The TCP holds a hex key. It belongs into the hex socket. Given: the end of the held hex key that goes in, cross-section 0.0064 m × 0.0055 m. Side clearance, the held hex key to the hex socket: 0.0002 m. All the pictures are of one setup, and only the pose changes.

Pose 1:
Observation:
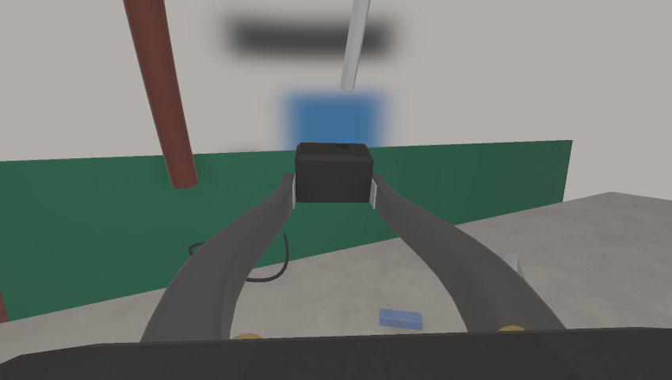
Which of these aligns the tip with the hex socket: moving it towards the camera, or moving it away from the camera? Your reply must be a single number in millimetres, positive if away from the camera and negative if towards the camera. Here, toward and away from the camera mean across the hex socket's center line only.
2.6
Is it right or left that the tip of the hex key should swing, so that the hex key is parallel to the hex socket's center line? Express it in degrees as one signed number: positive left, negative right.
-7
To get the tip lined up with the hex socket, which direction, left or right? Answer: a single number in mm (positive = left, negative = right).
0.3
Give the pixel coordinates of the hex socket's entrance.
(342, 146)

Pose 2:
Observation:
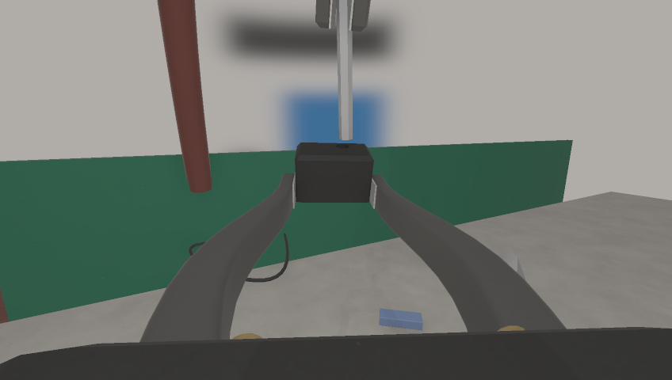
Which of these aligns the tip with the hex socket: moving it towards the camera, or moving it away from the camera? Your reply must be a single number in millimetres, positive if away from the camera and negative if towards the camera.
-0.2
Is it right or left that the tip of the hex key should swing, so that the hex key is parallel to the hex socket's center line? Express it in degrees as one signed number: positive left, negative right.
4
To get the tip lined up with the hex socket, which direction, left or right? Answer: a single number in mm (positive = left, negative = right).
1.4
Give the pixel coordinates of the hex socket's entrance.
(342, 146)

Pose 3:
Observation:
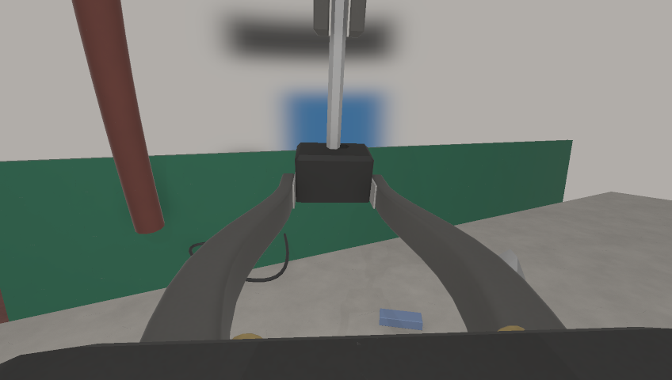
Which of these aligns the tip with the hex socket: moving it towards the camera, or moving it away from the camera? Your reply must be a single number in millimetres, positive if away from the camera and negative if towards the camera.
3.0
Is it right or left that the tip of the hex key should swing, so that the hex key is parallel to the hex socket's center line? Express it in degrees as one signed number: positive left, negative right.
0
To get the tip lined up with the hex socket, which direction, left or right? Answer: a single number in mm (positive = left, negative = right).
-4.4
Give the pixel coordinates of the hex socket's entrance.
(342, 146)

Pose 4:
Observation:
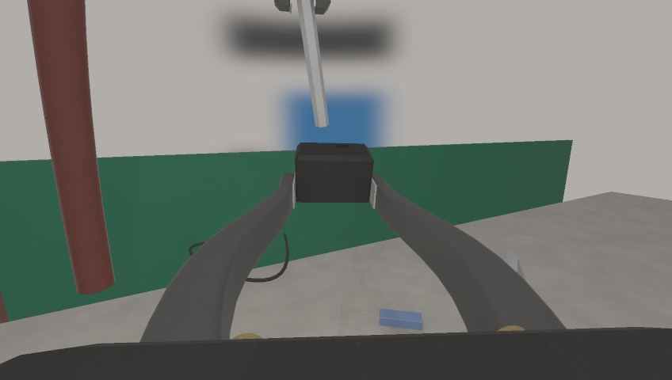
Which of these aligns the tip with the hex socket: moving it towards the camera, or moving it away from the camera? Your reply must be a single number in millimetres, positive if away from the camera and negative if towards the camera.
0.1
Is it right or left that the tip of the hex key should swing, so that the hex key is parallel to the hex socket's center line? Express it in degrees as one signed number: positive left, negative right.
9
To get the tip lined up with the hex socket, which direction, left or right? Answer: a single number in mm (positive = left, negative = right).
-9.8
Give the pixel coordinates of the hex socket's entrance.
(342, 146)

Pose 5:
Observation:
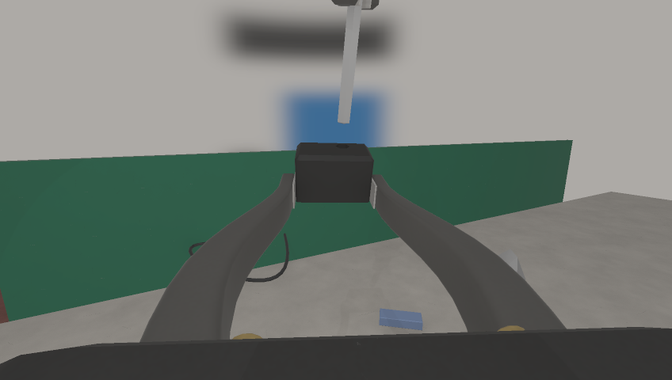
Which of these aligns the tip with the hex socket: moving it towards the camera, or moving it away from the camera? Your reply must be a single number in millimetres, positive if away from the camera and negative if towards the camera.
-3.0
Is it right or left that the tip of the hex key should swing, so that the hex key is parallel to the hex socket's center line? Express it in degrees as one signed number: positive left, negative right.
-2
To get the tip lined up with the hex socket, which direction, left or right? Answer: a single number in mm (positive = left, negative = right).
-0.2
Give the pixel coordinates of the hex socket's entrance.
(342, 146)

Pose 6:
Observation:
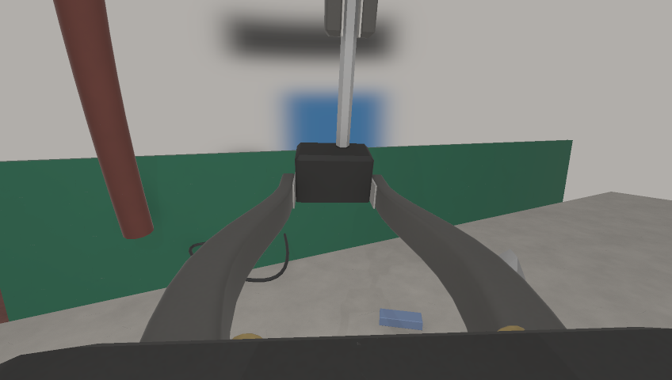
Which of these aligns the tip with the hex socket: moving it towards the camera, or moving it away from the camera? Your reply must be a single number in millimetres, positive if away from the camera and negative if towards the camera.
0.0
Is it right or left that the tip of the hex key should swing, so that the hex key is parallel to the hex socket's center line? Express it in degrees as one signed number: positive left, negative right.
0
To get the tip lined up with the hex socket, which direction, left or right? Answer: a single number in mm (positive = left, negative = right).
0.0
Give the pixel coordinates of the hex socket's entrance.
(342, 146)

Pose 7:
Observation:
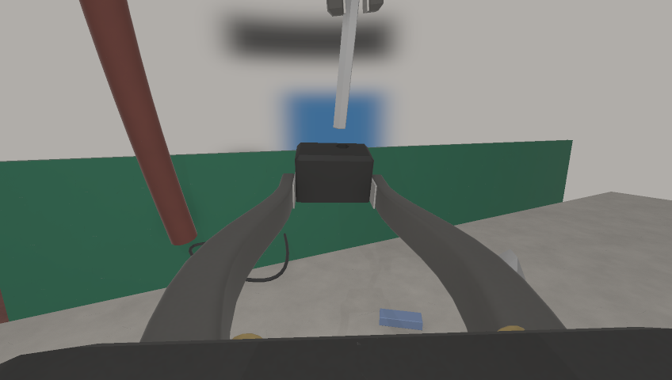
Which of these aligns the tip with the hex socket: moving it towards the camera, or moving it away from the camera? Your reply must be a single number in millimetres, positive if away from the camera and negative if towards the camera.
-1.4
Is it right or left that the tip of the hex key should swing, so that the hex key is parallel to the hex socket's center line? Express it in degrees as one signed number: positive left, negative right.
-3
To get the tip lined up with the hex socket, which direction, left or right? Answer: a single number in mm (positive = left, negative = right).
-2.0
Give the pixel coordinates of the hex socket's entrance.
(342, 146)

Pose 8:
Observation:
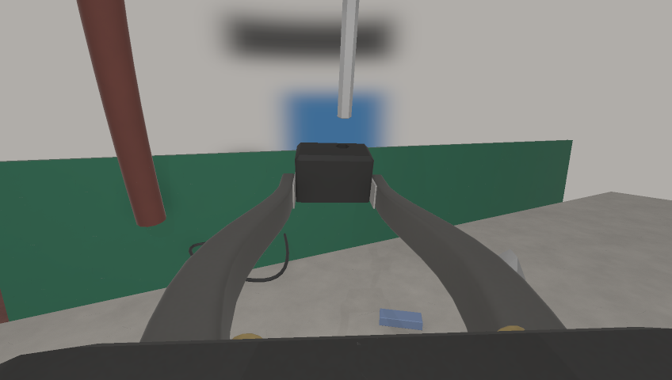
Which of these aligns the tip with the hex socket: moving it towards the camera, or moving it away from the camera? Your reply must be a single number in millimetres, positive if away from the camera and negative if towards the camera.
0.0
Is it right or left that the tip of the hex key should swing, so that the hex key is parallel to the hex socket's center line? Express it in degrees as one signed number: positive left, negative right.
0
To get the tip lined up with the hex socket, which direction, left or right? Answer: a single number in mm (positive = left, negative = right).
0.0
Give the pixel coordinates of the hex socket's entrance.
(342, 146)
